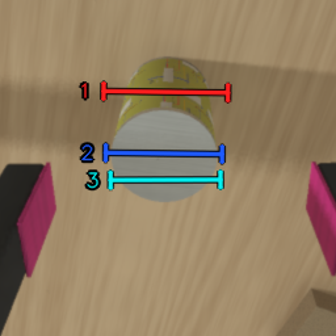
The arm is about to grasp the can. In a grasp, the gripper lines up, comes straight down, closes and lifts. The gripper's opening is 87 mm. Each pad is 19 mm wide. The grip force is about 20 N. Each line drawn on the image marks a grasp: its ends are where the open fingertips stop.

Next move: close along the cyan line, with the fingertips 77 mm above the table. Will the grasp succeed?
No
